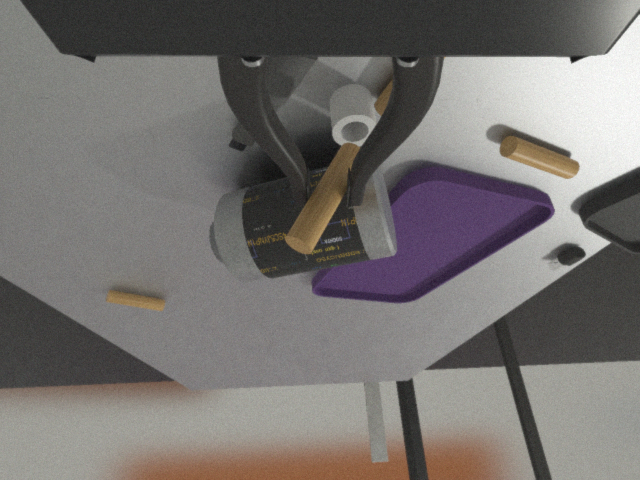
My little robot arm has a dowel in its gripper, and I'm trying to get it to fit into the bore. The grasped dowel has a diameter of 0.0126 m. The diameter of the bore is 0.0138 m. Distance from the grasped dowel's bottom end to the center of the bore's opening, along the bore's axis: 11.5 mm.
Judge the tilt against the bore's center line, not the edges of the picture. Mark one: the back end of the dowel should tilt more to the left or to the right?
right
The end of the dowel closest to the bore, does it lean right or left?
It leans right.
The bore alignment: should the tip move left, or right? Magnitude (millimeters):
Right, 2.1 mm
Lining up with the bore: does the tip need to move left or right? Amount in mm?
Right, 2.1 mm
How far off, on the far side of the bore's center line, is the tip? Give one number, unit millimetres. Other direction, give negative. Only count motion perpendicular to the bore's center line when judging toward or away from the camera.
1.6
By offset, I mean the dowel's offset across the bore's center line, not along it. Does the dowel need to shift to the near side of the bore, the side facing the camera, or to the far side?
near
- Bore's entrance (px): (354, 131)
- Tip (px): (352, 152)
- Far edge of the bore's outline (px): (355, 141)
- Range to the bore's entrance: 19.9 cm
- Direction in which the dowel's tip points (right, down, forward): [0.44, -0.79, 0.42]
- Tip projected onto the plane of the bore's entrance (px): (350, 134)
